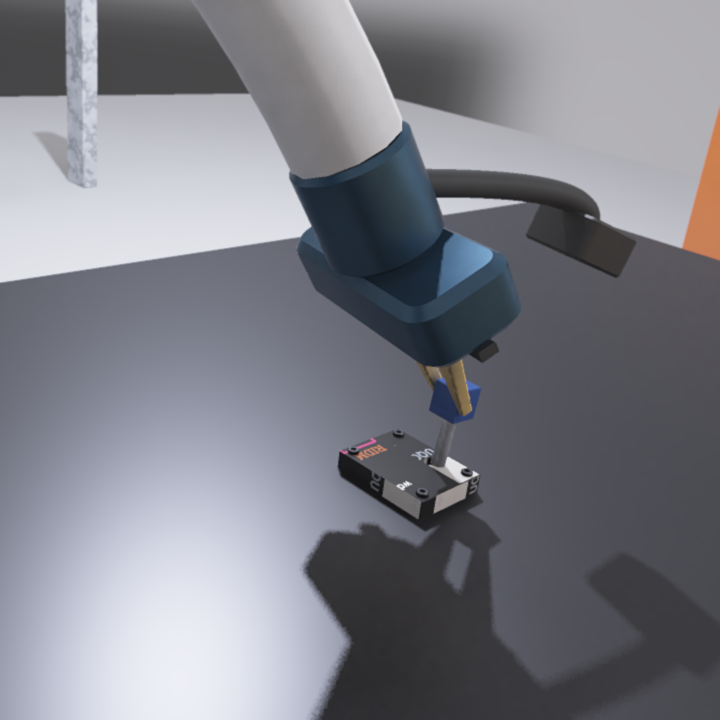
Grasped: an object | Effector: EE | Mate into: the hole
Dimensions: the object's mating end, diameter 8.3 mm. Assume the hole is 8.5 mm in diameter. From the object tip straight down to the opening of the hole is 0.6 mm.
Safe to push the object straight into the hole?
Not yet. Swing the object's top 5 degrees left and 3 degrees towards the camera, pivoting on its leading end. Shift the object 3.9 mm left and 2.7 mm away from the camera. Then push it straight in.
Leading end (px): [437, 463]
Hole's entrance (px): [431, 461]
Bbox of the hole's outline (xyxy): [423, 457, 438, 465]
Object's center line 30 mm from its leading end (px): [450, 415]
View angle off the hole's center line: 61 degrees
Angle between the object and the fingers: 36 degrees
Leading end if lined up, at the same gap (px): [431, 460]
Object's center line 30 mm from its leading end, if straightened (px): [446, 416]
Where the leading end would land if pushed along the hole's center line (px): [437, 464]
